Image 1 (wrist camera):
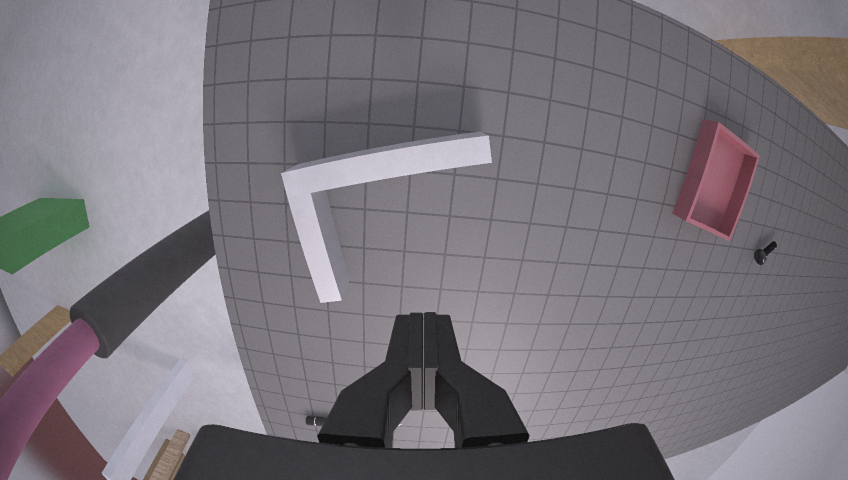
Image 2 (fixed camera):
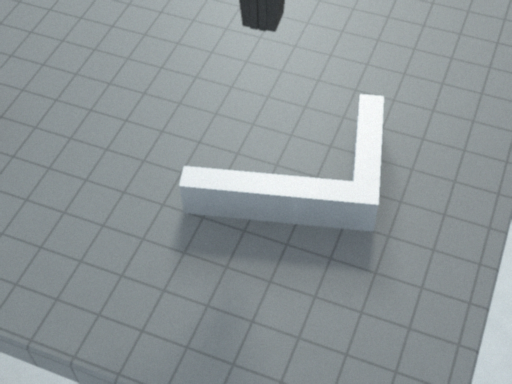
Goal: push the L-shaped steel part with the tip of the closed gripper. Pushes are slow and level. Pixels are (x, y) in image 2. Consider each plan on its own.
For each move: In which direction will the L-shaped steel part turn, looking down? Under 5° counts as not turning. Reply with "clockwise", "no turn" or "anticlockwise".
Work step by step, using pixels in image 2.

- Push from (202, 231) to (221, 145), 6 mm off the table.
Center of mass: (313, 180)
Looking along the push, its line passes 71 mm left of the center of mass.
Pushing on the left turns it clockwise.
Answer: clockwise

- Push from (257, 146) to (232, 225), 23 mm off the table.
Center of mass: (313, 180)
Looking along the push, its line passes 44 mm right of the center of mass.
Pushing on the right turns it counterclockwise.
Answer: anticlockwise

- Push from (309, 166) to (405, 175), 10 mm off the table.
Center of mass: (313, 180)
Looking along the push, its line passes 17 mm left of the center of mass.
Pushing on the left turns it clockwise.
Answer: clockwise

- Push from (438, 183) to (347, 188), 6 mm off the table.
Center of mass: (313, 180)
Looking along the push, its line passes 1 mm left of the center of mass.
That leaves almost no lever to turn it.
Answer: no turn

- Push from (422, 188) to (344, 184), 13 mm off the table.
Center of mass: (313, 180)
The line of the push goes through the center of mass.
That leaves almost no lever to turn it.
Answer: no turn
